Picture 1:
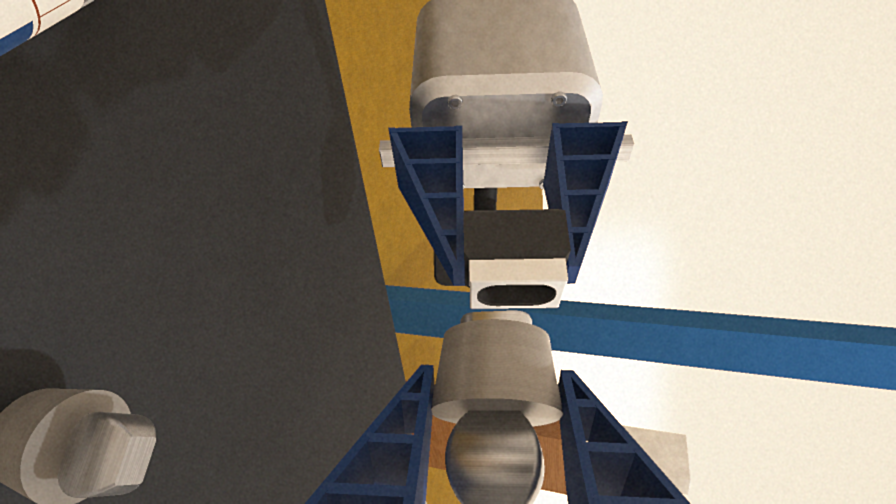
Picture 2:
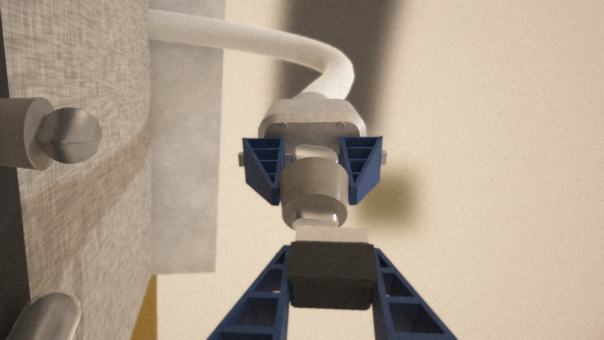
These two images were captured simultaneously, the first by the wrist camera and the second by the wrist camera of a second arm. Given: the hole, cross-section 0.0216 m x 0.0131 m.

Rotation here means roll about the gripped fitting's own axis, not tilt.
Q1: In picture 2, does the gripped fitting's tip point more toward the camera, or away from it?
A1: Toward
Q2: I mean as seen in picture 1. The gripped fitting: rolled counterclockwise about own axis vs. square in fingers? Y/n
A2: Yes
